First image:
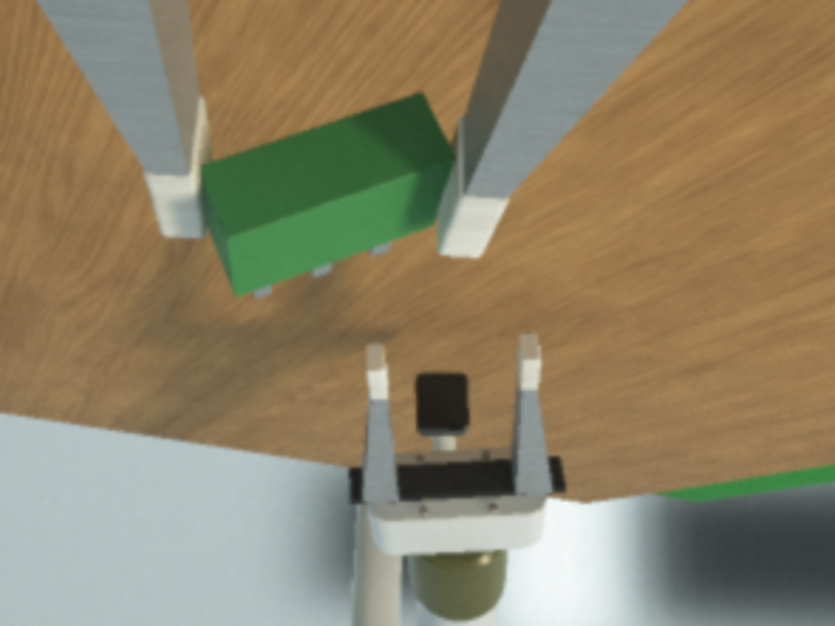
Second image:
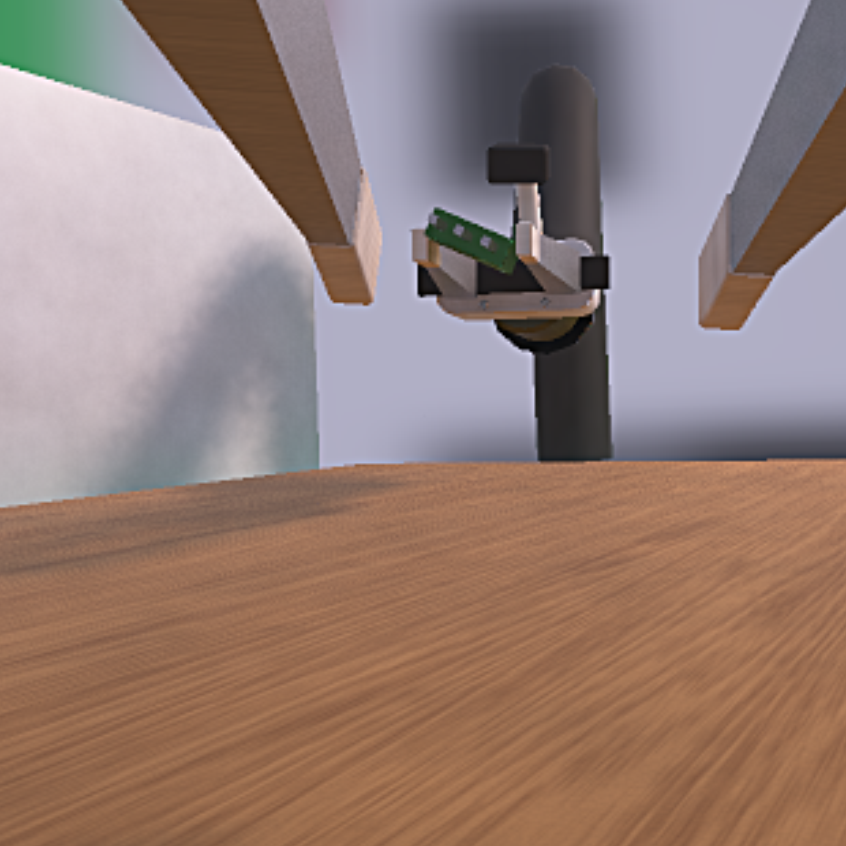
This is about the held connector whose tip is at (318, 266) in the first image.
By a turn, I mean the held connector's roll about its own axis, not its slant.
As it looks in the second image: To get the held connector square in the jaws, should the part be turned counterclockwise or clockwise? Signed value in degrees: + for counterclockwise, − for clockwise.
25.4

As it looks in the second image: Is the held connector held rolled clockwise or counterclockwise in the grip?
clockwise

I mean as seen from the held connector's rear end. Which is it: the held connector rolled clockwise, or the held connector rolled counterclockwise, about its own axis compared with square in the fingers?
counterclockwise
